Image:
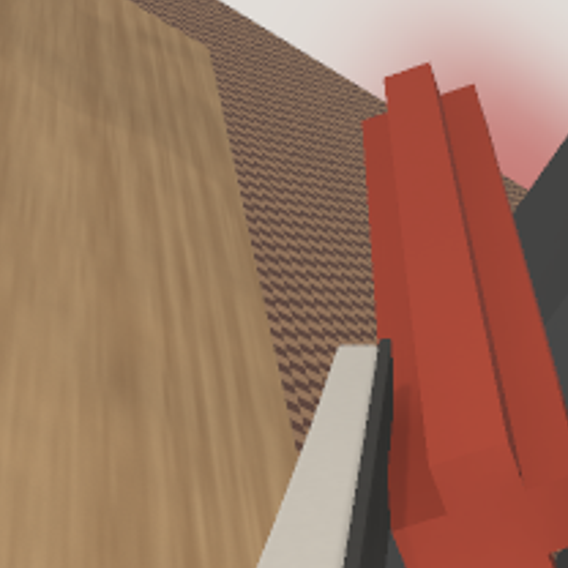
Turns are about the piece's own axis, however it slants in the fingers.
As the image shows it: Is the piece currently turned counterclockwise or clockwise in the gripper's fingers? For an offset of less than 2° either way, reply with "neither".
Counterclockwise
